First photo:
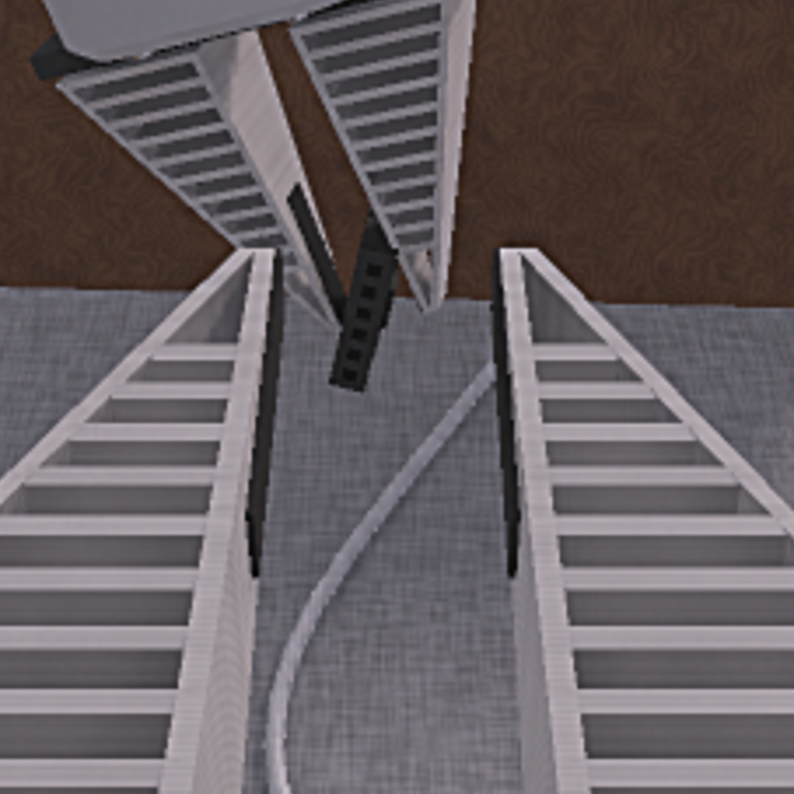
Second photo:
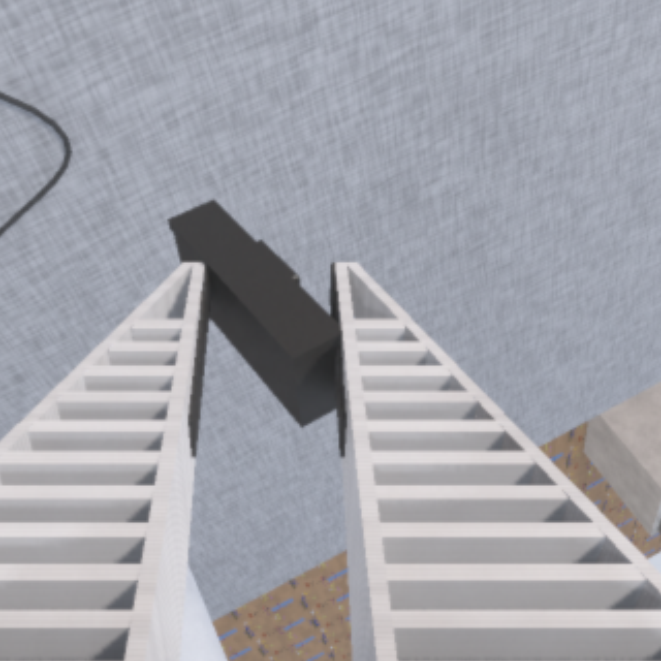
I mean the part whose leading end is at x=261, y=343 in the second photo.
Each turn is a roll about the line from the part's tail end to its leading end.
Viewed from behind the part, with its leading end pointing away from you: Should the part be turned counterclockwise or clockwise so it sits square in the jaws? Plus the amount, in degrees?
clockwise, 31°

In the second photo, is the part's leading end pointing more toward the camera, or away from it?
away

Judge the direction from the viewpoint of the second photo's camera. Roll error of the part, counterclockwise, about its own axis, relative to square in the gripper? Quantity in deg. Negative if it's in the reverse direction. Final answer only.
31
